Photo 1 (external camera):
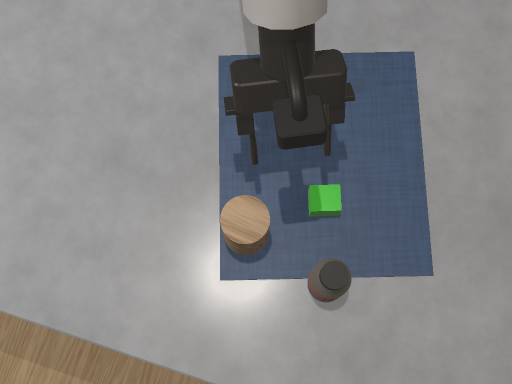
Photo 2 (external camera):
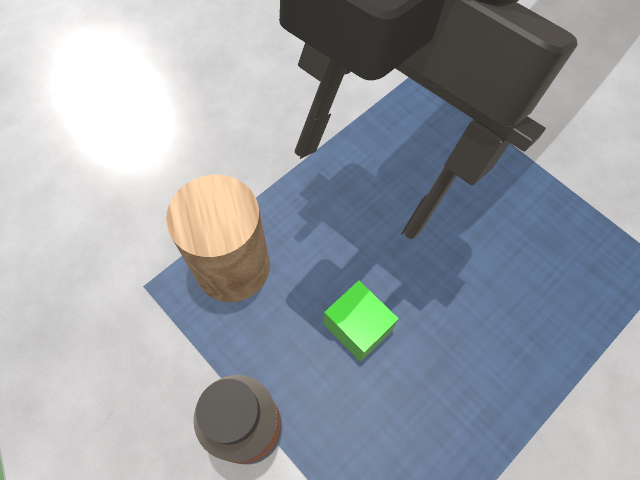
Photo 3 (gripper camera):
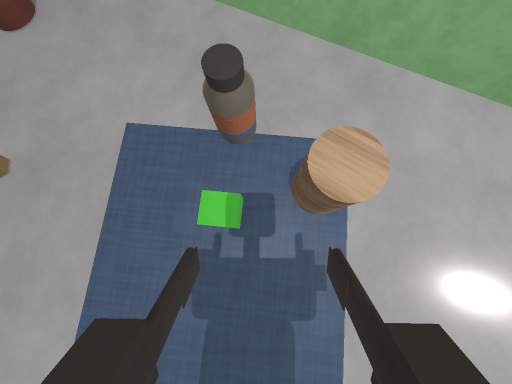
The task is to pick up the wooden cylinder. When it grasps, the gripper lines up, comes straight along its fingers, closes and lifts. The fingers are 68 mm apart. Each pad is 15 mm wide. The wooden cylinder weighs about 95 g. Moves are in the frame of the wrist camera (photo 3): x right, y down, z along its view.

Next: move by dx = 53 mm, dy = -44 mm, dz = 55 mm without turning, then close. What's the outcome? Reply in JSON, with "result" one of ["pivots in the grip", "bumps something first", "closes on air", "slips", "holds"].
{"result": "holds"}

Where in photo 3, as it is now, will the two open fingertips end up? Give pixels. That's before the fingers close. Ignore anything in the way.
(284, 180) and (372, 180)

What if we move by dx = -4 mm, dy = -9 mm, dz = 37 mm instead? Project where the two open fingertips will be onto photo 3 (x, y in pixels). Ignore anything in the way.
(207, 228) and (304, 229)

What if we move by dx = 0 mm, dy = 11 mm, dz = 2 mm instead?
(199, 278) and (325, 279)
